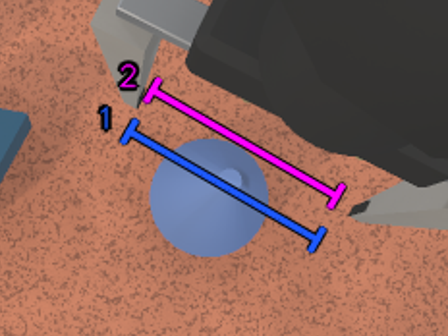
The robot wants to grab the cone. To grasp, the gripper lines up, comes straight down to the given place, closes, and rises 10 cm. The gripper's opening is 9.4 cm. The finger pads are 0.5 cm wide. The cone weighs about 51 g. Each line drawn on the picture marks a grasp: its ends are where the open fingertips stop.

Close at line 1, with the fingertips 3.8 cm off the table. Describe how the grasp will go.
It's held firmly, and lifts cleanly.
